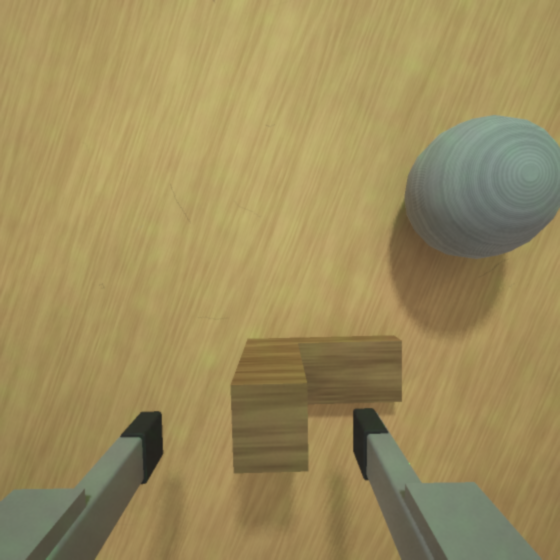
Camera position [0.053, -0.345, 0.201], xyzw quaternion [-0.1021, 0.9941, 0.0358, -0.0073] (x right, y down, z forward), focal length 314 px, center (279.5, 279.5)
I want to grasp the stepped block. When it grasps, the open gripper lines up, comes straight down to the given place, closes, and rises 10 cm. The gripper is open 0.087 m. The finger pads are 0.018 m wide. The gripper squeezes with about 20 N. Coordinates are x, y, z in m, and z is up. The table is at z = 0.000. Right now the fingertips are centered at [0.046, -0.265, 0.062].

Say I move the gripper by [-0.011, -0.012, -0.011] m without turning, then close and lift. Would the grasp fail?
No.

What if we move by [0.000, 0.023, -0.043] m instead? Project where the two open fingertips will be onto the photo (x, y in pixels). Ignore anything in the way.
[182, 429] and [327, 427]

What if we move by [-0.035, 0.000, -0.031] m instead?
[244, 414] and [399, 411]

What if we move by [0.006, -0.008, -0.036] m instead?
[177, 383] and [330, 381]

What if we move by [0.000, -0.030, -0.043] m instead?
[198, 344] and [346, 342]

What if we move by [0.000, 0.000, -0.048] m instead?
[191, 389] and [333, 387]

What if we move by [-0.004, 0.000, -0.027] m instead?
[188, 406] and [348, 404]
